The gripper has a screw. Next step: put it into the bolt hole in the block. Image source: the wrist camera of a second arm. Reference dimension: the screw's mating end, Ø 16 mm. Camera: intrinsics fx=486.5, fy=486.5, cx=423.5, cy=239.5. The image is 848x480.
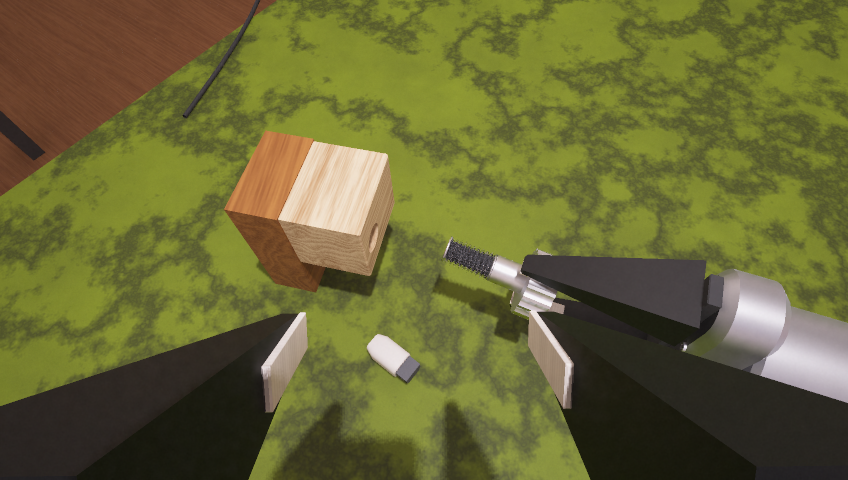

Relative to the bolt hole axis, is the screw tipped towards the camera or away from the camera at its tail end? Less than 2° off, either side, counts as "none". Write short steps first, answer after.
If it were straight, the screw would be seen about 85° from end-on
It's seen about 89° from end-on
Its tail end leans 89 - 85 = 4° away from the camera, so its tip points towards the camera
So: Away
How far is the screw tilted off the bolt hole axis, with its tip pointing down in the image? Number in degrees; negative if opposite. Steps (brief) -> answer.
Tip at (446, 248)
50 mm back along its center line: (530, 283)
If it were straight, that would be at (536, 266)
The difference has a component of 17.4 px down in the image
At about 1.83 px/mm, that's 17.4 / 1.83 = 9.5 mm
Its tail end leans asin(9.5 / 50) = 11° that way, so its tip points up in the image
So: -11
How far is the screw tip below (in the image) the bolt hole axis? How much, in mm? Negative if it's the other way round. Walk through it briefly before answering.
Tip at (446, 248), bolt hole at (373, 237)
Gap along the axis ≈ 41.8 mm
Pushed straight in, it lands at (374, 234)
Its miss has a component of 3.4 px up in the image
Scale that way ≈ 1.76 px/mm
Offset = 3.4 / 1.76 = 1.9 mm
So: -1.9
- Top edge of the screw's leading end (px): (451, 236)
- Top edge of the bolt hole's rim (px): (376, 222)
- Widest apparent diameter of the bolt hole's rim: 30 px
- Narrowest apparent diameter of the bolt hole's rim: 7 px
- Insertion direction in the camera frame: [-0.97, -0.19, 0.14]
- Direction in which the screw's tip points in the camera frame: [-0.92, -0.38, 0.07]
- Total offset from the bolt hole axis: 2.1 mm
